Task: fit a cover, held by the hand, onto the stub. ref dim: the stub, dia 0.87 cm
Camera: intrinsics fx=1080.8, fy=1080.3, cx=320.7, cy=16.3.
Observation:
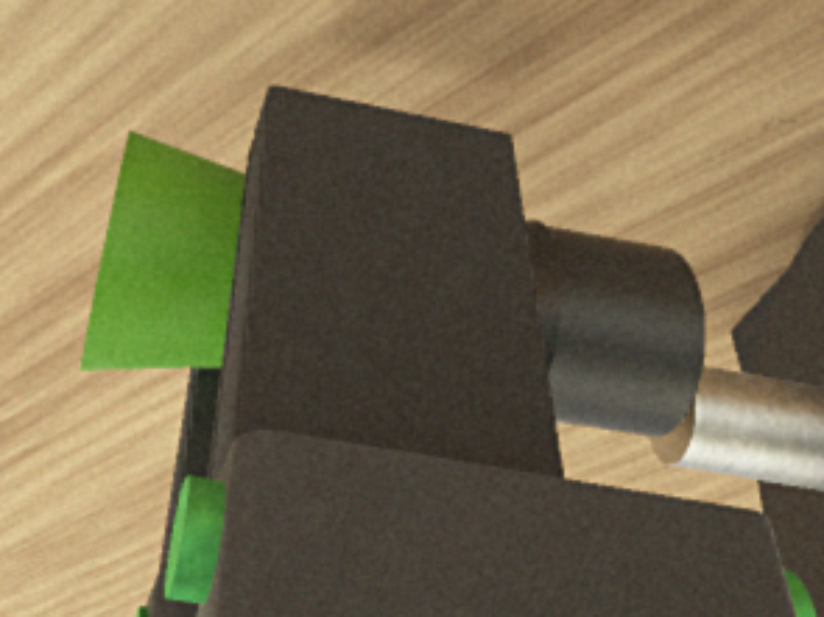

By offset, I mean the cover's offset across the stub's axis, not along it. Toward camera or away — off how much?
1.6 mm toward the camera.
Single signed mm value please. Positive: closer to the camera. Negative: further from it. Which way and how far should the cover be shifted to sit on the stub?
-1.6
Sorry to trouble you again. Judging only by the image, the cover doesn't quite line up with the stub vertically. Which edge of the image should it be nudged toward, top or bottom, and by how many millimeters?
Bottom, 5.8 mm
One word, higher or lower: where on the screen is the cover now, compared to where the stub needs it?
higher
